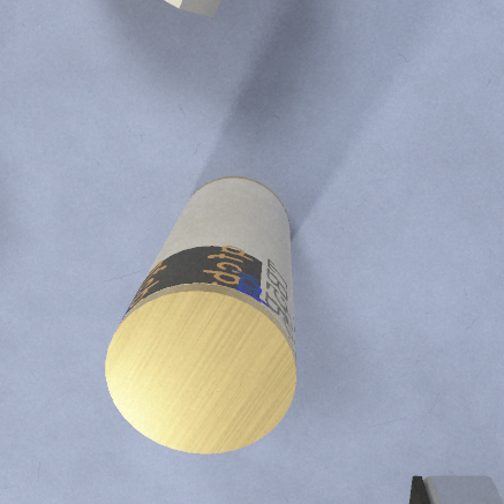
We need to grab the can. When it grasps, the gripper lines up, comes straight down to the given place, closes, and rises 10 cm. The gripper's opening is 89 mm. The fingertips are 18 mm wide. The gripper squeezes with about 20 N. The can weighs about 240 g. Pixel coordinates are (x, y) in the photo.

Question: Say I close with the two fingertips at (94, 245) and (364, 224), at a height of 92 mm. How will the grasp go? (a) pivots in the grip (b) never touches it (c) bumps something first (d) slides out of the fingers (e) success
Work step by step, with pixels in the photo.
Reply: Way in: clear.
The fingers overlap it by 42 mm from their tips.
They meet a corner or a slope.
That's too steep for friction to hold.
Answer: d
